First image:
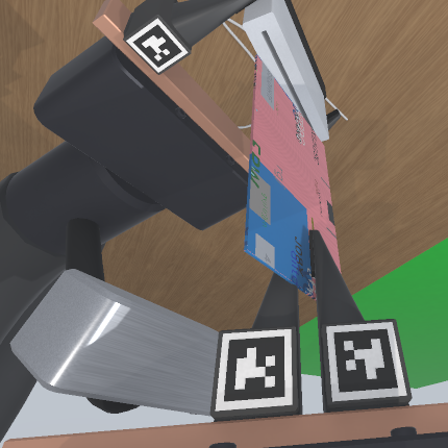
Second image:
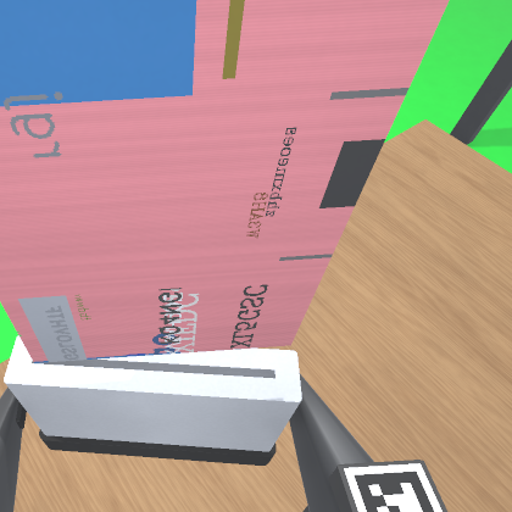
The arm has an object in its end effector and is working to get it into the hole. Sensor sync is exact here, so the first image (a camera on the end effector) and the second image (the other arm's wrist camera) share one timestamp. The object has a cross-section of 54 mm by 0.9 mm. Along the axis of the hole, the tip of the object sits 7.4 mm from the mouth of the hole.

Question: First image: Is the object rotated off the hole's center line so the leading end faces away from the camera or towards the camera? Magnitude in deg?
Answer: 0 deg

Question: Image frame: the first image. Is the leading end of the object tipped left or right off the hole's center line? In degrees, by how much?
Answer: 1 deg left

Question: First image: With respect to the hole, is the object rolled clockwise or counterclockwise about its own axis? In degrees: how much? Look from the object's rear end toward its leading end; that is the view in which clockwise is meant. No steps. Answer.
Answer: 9 deg counterclockwise

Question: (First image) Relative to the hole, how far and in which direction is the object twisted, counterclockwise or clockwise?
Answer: It's twisted 9° counterclockwise.

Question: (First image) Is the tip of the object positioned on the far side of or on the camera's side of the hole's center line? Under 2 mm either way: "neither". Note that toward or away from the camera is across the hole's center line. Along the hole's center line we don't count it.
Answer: far side

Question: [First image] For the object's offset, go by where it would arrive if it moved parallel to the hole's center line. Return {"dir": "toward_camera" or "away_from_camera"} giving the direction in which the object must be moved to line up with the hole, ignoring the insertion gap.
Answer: {"dir": "toward_camera"}

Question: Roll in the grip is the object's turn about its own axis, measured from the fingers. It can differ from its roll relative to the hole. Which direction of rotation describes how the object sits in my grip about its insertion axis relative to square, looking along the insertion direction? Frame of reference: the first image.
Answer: Counterclockwise
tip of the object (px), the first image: (293,105)
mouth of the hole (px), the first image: (291,89)
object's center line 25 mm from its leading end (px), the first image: (296,145)
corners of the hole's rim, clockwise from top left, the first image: (261,32), (266,30), (315,134), (311,135)
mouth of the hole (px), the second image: (151,366)
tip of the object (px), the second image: (163,353)
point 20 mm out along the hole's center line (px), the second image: (146,316)
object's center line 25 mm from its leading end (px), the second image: (161,275)
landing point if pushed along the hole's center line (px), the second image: (163,369)
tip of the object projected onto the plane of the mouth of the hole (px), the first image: (293,95)
